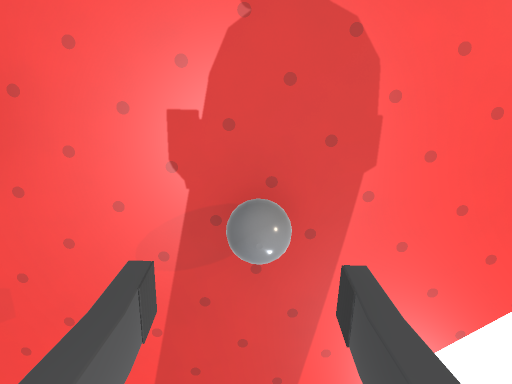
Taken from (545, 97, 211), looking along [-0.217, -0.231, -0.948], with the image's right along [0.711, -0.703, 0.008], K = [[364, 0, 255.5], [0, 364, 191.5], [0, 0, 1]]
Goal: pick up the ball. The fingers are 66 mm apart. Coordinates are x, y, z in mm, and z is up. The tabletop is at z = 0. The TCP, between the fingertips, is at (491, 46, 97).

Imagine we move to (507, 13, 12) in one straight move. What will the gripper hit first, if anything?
The ball

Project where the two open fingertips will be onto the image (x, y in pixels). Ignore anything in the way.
(251, 223) and (362, 226)
